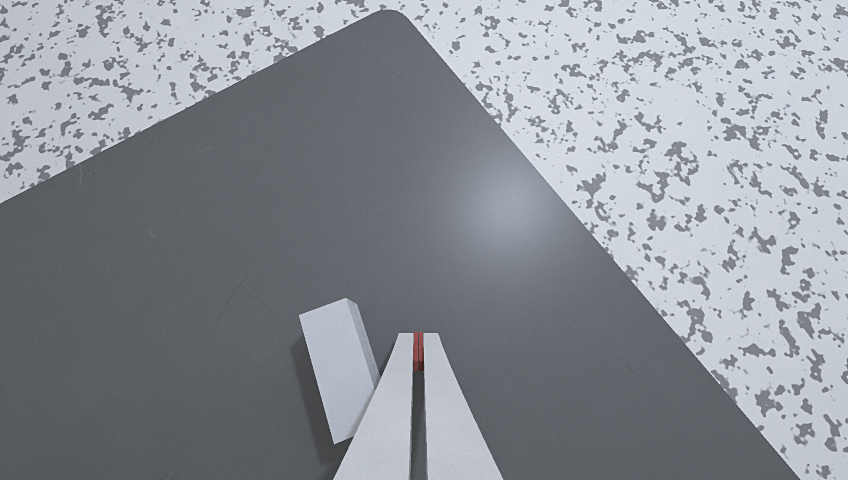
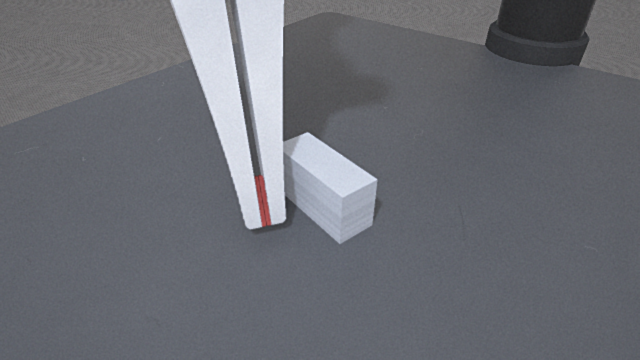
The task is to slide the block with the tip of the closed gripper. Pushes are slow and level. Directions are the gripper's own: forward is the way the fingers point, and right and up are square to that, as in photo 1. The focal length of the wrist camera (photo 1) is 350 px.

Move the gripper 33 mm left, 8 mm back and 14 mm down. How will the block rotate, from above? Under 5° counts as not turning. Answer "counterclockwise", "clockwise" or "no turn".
clockwise
